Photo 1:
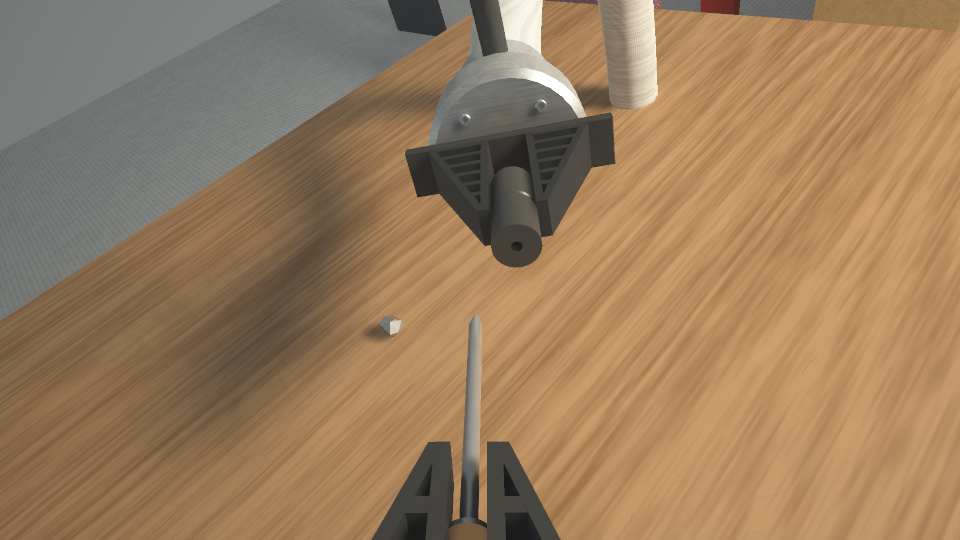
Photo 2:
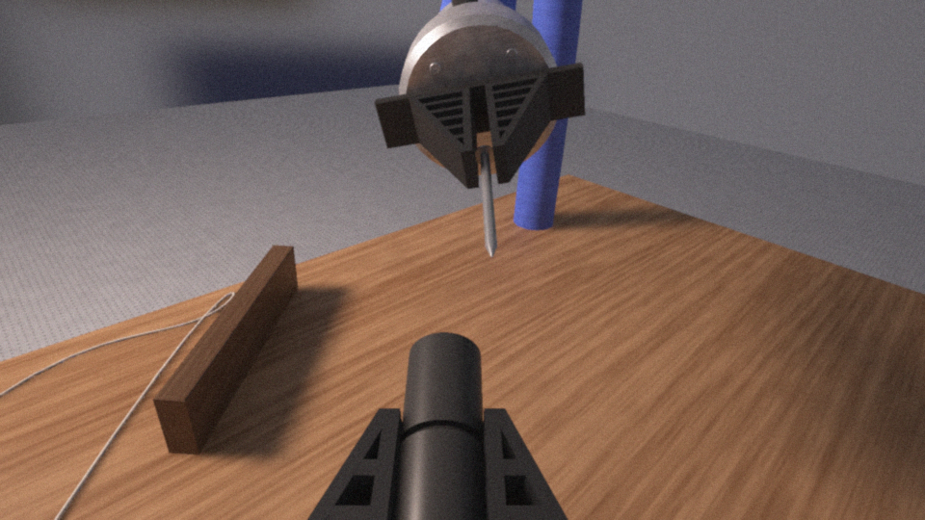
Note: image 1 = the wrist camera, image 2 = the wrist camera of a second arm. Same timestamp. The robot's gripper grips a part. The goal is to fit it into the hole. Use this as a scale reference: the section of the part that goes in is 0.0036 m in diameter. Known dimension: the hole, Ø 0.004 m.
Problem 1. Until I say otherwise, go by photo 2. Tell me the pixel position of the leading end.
[492, 257]
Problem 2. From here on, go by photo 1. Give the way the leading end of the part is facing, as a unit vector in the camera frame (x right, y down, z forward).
[0.02, -0.57, 0.82]
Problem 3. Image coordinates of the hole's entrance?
[516, 246]
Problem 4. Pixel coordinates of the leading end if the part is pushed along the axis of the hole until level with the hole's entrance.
[478, 246]
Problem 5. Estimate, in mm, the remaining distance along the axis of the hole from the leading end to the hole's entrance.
35.2 mm
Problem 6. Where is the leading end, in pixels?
[475, 313]
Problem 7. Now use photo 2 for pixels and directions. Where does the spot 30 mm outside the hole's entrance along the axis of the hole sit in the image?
[447, 275]
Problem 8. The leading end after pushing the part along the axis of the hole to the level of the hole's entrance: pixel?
[498, 350]
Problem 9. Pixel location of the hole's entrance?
[445, 357]
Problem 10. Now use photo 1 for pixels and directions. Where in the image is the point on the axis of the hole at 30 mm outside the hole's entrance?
[520, 302]
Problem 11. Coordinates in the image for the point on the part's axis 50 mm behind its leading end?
[470, 469]
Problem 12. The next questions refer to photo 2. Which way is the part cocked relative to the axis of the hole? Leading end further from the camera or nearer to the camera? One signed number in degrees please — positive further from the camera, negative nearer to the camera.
0.0
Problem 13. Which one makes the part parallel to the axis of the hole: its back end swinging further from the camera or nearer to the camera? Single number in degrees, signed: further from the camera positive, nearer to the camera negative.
0.0
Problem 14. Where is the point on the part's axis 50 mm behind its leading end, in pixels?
[485, 172]
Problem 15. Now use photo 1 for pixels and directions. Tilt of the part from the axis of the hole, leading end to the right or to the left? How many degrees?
0.0°
